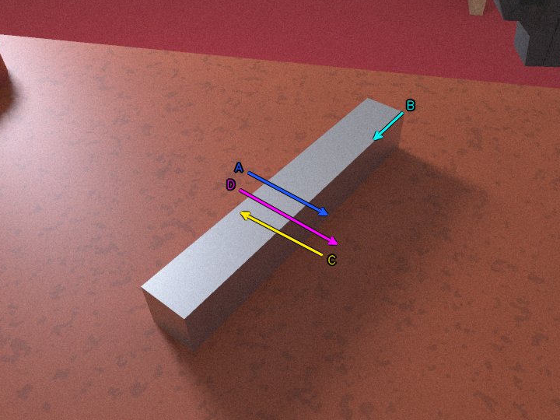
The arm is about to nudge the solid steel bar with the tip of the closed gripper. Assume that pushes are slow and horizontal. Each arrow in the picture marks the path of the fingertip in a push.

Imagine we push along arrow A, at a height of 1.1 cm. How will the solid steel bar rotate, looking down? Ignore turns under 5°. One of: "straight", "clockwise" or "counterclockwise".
clockwise
